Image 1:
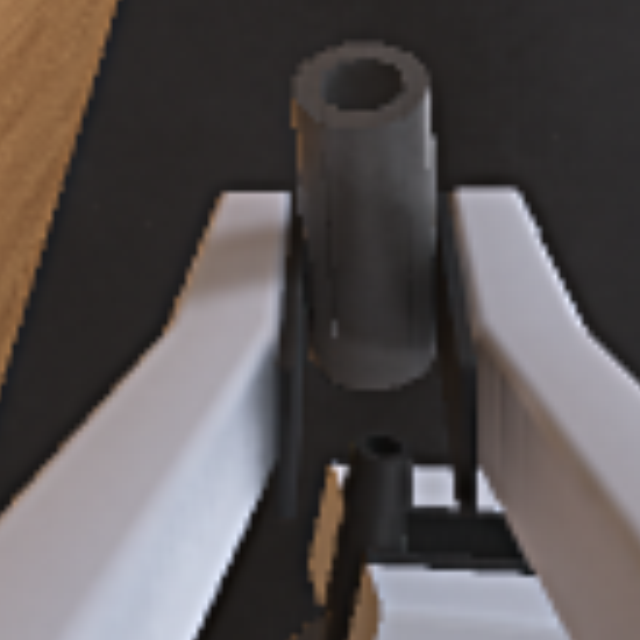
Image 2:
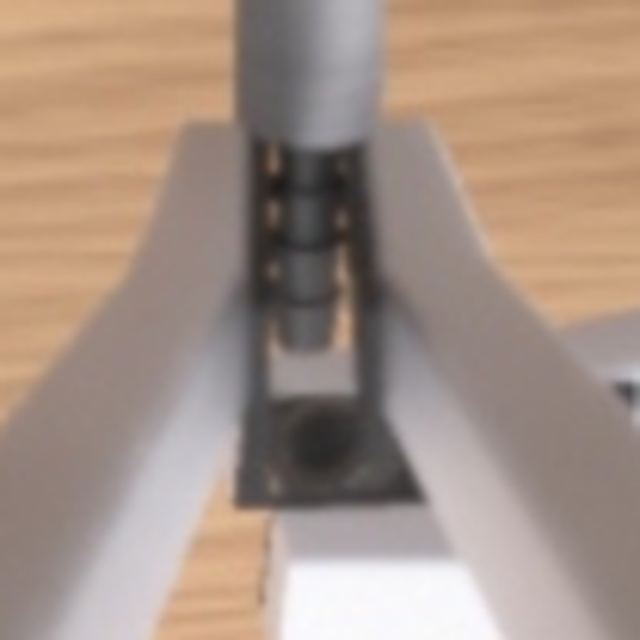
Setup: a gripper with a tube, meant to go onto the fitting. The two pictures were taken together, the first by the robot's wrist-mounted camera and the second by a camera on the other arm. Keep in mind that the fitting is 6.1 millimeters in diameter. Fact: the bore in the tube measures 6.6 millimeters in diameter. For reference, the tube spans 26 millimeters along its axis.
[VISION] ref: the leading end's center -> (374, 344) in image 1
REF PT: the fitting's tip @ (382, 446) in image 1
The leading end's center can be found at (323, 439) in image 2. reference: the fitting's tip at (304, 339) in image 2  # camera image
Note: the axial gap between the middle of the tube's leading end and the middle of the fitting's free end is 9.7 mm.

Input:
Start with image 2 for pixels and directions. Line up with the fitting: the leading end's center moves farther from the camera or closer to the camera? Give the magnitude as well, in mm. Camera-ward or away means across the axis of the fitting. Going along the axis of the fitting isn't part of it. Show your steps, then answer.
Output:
Image 2: leading end at (323, 439), fitting at (304, 339)
Image 1: leading end at (374, 344), fitting at (382, 446)
Let g be the gap along the axis, d the offset away from image 2's camera, and s the offset to the right in image 2
s ≈ 1.7 mm
In image 2 it looks 7.4 mm out along the axis: 0.88 g - 0.47 d = 7.4
In image 1 it looks -1.8 mm across the axis (right is positive): -0.95 d + 0.32 s = -1.8
Solving: g = 9.7 mm, d = 2.5 mm
Answer: 2.5 mm closer
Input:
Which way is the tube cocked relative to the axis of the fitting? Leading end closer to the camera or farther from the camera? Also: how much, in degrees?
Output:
14 degrees closer
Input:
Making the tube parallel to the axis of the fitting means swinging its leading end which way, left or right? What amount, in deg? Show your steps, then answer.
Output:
Leading end at (323, 439)
10 mm back along its center line: (354, 532)
If it were straight, that would be at (321, 555)
The difference has a component of 32.2 px right
At about 12.12 px/mm, that's 32.2 / 12.12 = 2.7 mm
Its back end leans asin(2.7 / 10) = 16° that way, so its leading end points left
Answer: 16 degrees right
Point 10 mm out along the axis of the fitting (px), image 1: (397, 331)
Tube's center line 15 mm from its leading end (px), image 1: (366, 197)
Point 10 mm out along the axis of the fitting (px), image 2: (302, 458)
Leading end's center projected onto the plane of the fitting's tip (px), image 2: (325, 324)
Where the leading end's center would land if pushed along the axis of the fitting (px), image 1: (359, 457)
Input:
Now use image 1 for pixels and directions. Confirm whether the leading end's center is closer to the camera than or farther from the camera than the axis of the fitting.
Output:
Closer
